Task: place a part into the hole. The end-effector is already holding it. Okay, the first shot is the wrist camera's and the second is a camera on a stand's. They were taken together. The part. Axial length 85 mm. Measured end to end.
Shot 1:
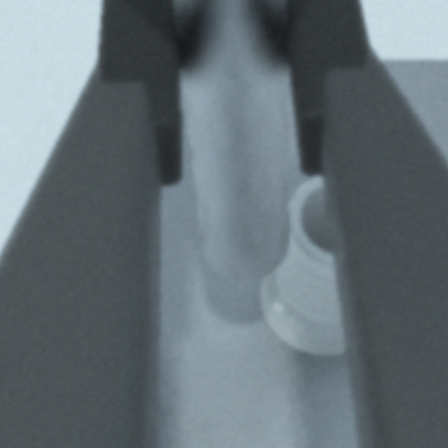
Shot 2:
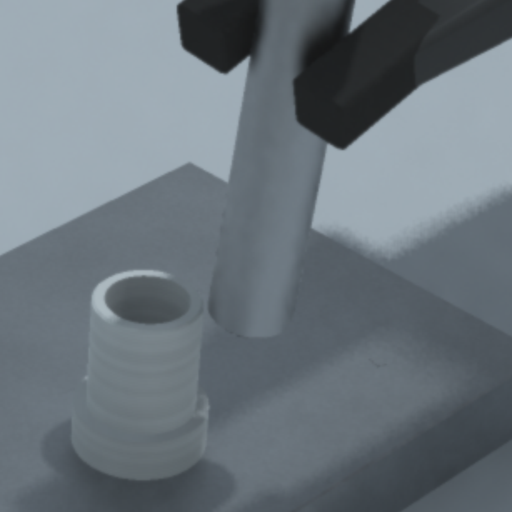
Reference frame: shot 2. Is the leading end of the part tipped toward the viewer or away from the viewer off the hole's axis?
Away
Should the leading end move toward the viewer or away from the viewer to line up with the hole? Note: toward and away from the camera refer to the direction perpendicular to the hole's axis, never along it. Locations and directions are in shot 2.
Away
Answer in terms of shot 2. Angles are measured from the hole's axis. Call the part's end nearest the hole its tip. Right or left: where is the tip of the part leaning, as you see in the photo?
left
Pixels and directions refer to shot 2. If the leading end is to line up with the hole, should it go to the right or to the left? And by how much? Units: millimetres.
Left, 15.3 mm
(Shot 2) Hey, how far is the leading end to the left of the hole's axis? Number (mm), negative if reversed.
-15.3
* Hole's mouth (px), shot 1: (342,218)
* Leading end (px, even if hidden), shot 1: (245,245)
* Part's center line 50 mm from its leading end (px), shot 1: (232,34)
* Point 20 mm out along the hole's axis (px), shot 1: (360,146)
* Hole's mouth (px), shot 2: (147,299)
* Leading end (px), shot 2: (249,315)
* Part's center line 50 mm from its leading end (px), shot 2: (301,33)
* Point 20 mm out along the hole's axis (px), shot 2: (155,185)
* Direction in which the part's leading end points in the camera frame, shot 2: [-0.12, 0.80, 0.59]
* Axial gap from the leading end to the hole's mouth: 2.4 mm
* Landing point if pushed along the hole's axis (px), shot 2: (248,329)
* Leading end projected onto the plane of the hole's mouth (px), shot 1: (244,253)
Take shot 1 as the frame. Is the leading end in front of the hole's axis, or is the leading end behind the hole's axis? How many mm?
In front, 9.3 mm
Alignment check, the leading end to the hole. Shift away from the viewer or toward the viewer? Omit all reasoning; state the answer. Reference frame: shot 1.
Away
